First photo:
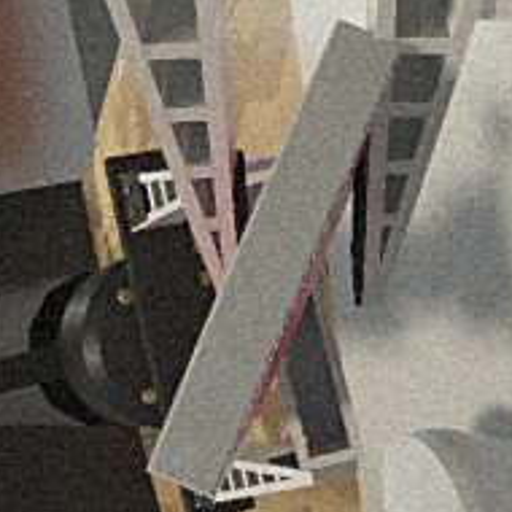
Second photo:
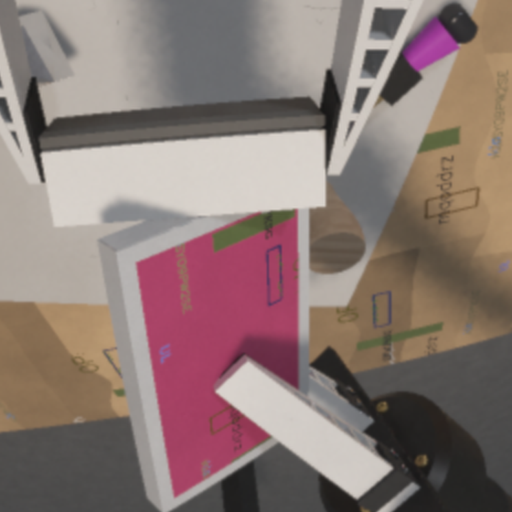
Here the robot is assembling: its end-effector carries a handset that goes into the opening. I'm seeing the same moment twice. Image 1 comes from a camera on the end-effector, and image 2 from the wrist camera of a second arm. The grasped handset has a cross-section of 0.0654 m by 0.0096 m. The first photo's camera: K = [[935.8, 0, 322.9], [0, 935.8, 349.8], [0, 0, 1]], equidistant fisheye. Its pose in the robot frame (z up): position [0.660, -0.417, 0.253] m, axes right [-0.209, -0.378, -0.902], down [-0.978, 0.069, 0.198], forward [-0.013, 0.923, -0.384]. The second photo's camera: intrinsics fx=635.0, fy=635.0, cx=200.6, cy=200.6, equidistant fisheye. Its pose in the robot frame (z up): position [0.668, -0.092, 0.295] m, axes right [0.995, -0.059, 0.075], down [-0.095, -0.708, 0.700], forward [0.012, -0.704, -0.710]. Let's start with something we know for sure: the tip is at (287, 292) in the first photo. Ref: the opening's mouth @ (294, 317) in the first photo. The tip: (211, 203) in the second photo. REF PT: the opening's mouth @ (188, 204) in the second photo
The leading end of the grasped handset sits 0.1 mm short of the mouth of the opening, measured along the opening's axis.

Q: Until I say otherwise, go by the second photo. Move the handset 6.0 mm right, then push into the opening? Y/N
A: No. That move goes the wrong way. Roll the handset 37 degrees counterclockwise, as seen from its rear end. Move the handset 6.0 mm left. Then slide it straight in.

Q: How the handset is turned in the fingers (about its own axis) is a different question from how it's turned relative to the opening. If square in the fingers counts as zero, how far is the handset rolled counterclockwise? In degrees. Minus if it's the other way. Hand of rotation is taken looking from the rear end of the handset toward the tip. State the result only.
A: -24
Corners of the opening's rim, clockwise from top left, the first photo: (238, 187), (280, 176), (352, 448), (309, 459)
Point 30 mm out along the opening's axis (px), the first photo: (293, 313)
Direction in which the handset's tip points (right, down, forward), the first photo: [-0.02, -0.01, 1.00]
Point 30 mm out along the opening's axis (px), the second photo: (198, 299)
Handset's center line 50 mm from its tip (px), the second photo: (223, 352)
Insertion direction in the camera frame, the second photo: [-0.08, -0.92, -0.39]
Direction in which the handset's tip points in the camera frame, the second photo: [-0.08, -0.92, -0.39]
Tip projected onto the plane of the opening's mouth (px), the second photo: (211, 203)
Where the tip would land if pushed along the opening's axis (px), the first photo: (287, 292)
